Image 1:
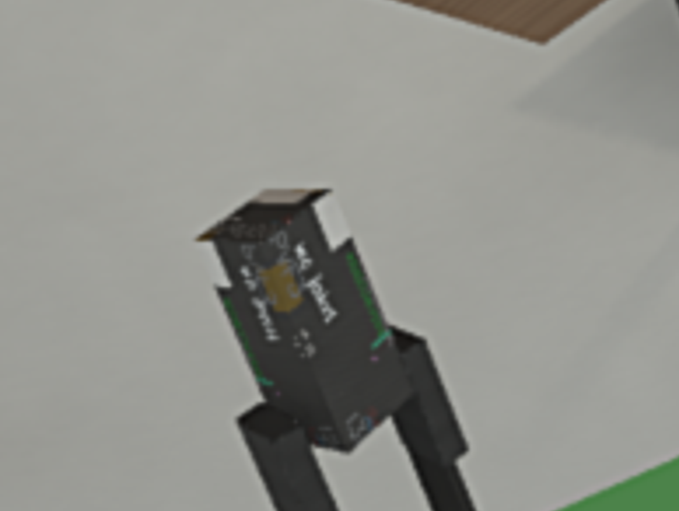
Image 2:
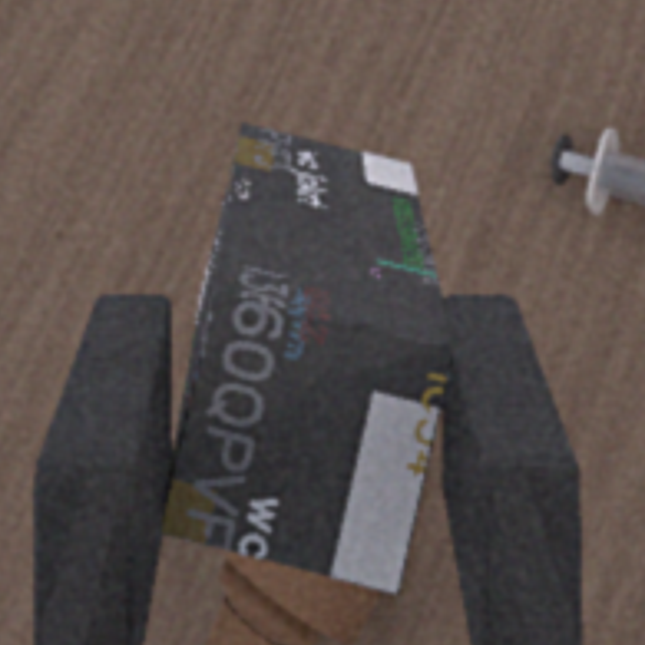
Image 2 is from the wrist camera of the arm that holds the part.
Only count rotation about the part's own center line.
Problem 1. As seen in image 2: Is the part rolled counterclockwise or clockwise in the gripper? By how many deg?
14 deg clockwise
